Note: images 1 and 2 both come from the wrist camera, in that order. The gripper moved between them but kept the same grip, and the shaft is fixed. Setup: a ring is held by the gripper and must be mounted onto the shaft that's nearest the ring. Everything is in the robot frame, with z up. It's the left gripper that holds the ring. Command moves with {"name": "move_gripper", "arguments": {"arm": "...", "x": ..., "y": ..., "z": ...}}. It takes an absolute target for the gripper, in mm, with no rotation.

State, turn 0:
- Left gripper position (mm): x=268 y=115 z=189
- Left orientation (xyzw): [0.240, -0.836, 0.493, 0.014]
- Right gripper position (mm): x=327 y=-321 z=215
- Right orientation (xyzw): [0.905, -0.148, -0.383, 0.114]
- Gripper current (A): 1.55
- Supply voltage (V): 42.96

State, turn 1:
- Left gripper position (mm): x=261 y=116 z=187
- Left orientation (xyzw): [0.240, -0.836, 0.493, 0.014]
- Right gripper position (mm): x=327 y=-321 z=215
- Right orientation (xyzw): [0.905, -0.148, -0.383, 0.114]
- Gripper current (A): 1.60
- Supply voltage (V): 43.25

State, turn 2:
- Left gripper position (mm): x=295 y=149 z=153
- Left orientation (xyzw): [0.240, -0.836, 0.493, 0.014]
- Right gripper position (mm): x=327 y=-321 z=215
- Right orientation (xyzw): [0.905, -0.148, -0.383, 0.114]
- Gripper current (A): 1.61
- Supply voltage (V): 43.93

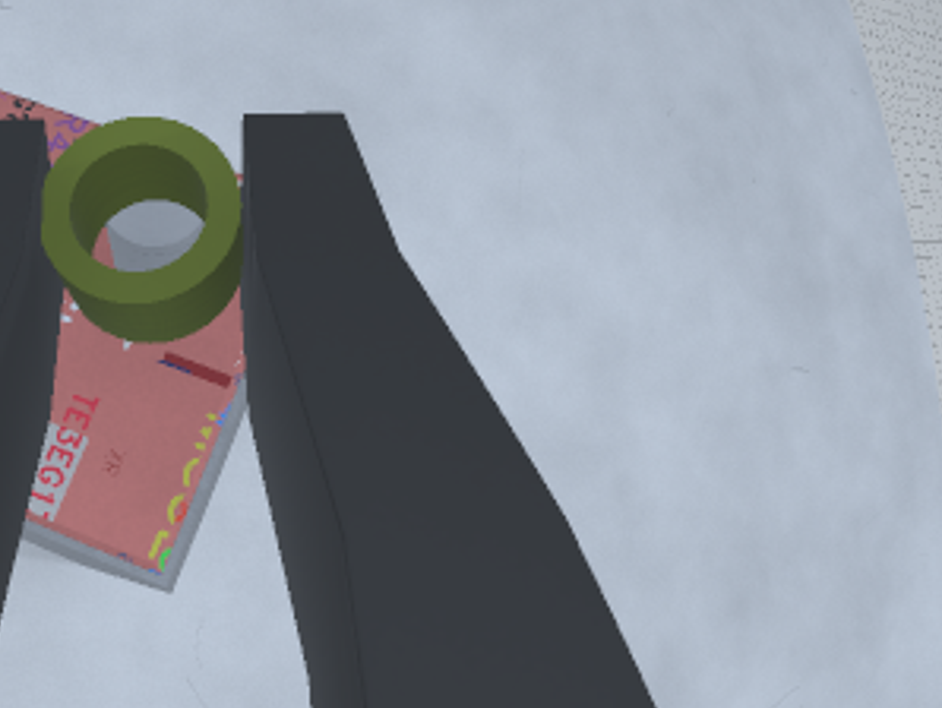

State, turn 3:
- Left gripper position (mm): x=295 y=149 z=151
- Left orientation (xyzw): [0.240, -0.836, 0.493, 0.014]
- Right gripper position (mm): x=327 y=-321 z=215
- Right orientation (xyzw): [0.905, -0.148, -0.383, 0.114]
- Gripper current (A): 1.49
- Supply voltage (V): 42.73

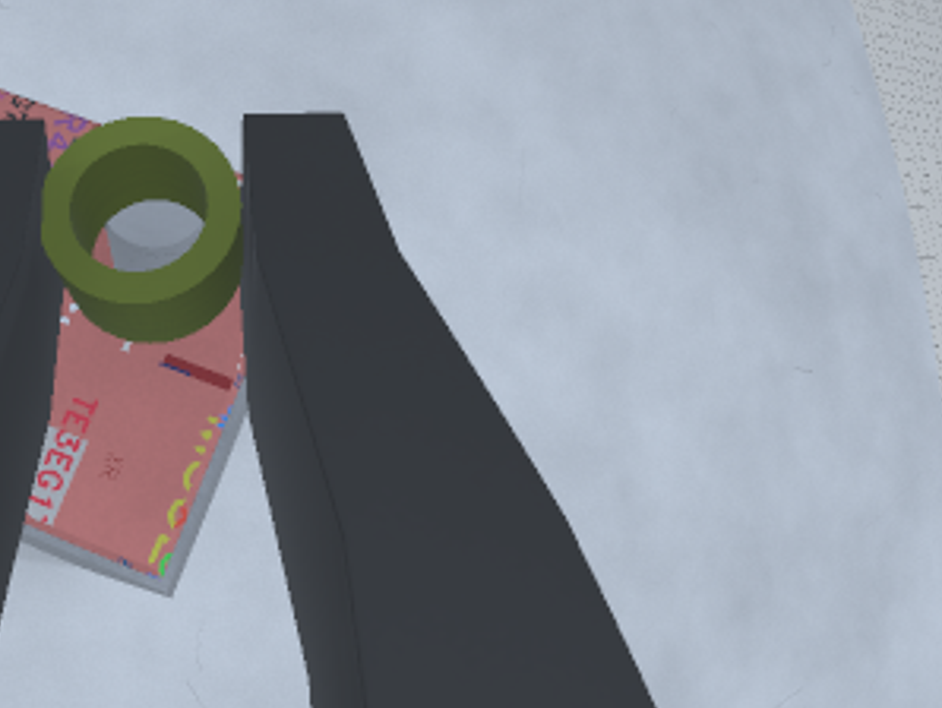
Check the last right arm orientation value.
[0.905, -0.148, -0.383, 0.114]
